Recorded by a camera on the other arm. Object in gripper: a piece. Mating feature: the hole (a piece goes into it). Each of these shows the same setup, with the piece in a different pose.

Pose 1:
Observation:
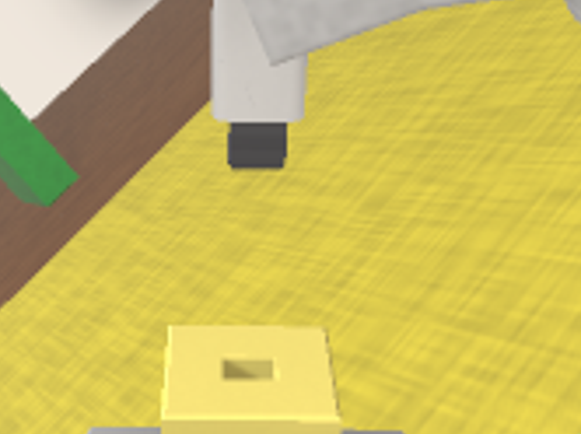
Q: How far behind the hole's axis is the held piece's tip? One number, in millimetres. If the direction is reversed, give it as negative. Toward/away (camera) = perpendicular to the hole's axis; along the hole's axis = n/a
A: 0.0
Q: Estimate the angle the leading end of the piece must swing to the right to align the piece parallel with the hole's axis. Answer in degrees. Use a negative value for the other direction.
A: 0
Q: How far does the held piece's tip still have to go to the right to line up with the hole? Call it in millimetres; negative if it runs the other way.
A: 0.0
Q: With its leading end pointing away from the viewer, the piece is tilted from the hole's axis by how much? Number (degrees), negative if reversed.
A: 0
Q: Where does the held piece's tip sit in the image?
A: x=256, y=162
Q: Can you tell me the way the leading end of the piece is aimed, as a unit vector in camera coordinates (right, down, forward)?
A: [0.00, 0.84, 0.55]
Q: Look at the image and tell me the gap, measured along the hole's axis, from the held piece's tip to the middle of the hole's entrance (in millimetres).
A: 24.3

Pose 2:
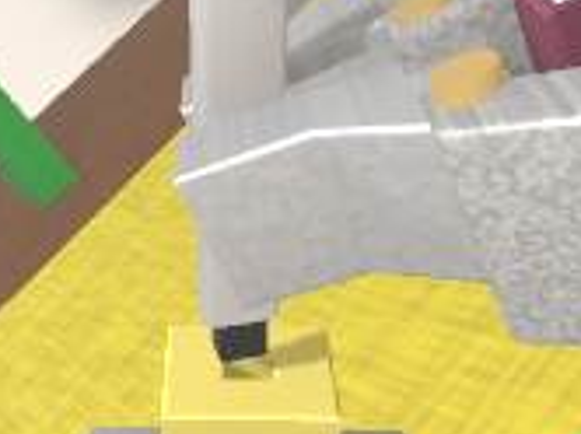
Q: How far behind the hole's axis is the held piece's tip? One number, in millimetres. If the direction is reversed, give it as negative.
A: -0.5
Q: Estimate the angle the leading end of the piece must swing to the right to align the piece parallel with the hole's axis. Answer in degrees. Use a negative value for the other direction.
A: -1
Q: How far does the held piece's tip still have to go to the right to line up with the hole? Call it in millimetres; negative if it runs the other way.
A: +1.1
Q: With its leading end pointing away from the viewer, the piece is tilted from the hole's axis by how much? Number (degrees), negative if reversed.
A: 0
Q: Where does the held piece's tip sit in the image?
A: x=239, y=351
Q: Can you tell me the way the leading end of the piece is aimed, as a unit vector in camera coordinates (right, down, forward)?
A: [0.02, 0.84, 0.55]
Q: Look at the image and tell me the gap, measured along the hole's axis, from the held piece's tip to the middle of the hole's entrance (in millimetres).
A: 2.6
